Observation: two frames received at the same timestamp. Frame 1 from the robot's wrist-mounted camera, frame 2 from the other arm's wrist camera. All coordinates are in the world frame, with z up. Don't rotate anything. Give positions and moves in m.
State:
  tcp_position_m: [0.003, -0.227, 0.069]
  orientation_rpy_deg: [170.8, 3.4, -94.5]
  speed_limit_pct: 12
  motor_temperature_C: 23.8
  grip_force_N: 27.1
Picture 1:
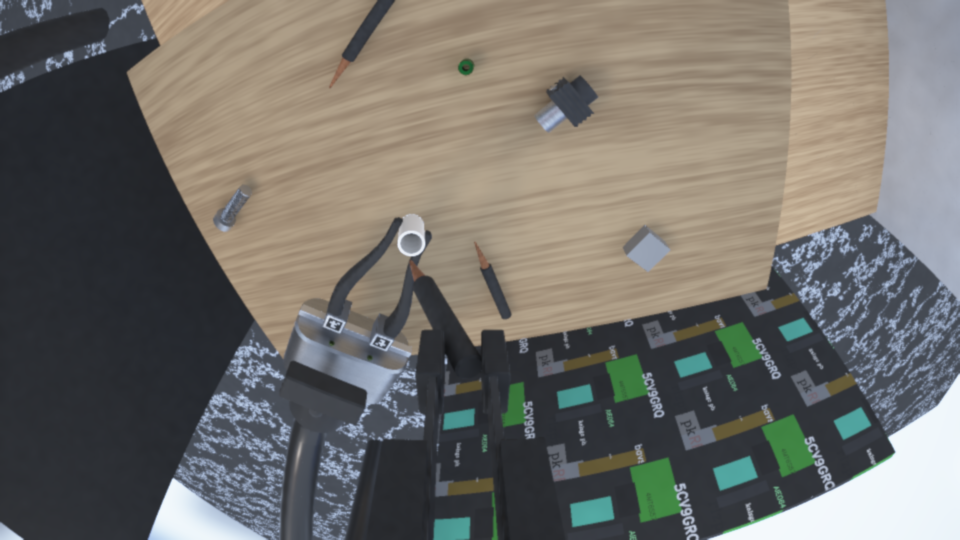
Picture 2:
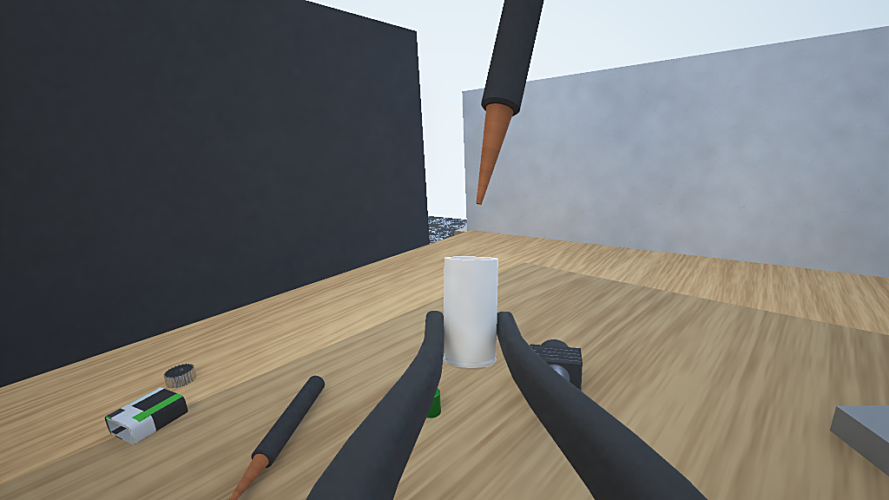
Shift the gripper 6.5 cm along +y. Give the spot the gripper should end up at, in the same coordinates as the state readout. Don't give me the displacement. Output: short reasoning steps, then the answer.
Now at [0.003, -0.227, 0.069]
Move by [0.000, 0.065, 0.000]
x: 0.003 + 0.000 = 0.003
y: -0.227 + 0.065 = -0.162
z: 0.069 + 0.000 = 0.069
=> [0.003, -0.162, 0.069]
